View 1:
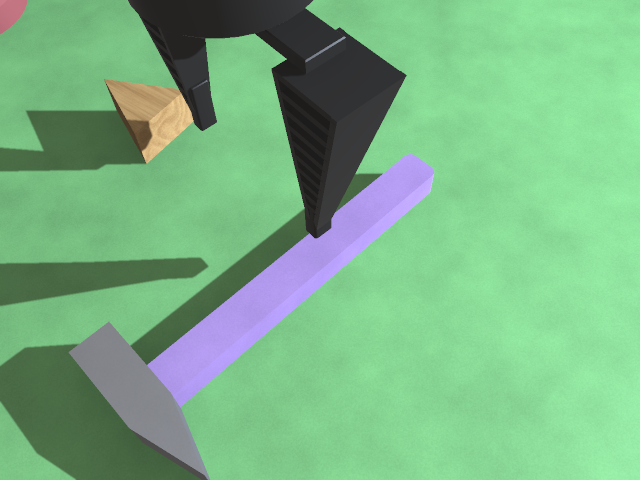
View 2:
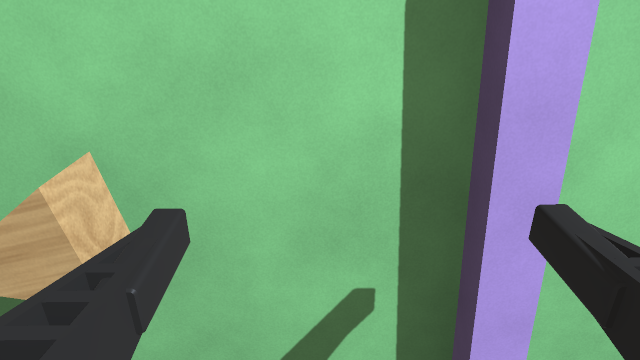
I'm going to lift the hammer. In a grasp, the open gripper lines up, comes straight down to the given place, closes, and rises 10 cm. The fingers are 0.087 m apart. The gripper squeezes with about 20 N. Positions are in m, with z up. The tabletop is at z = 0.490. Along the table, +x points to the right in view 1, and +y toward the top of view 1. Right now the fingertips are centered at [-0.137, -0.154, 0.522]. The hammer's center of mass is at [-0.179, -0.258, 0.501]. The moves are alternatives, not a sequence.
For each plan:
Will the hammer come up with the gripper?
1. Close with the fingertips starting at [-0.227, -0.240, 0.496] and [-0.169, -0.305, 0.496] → No
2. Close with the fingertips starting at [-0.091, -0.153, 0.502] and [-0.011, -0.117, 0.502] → No
